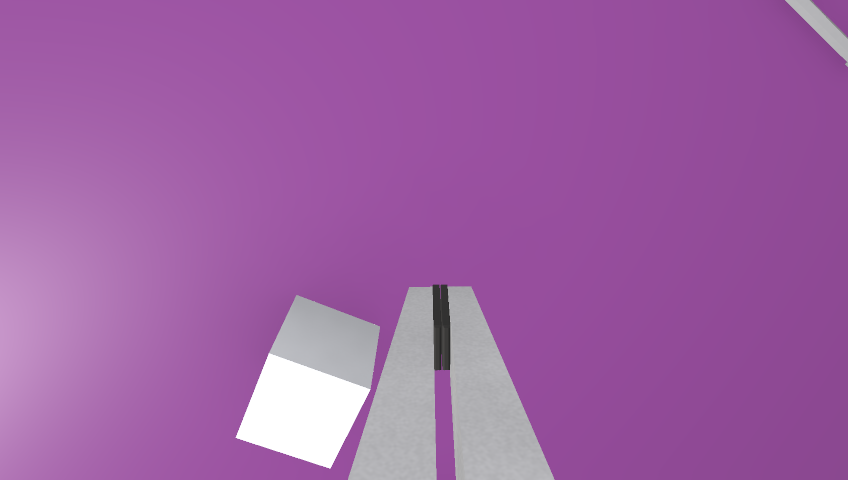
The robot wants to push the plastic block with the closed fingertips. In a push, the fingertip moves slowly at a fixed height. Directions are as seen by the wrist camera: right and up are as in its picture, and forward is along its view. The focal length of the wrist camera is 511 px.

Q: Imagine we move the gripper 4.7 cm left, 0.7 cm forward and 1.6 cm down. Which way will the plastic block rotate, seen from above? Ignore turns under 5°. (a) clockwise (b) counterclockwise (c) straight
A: b

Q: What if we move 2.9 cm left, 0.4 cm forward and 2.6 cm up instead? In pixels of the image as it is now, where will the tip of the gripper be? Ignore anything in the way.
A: [332, 205]

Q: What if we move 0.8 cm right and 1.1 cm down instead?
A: [470, 346]

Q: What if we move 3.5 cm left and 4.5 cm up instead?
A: [303, 130]
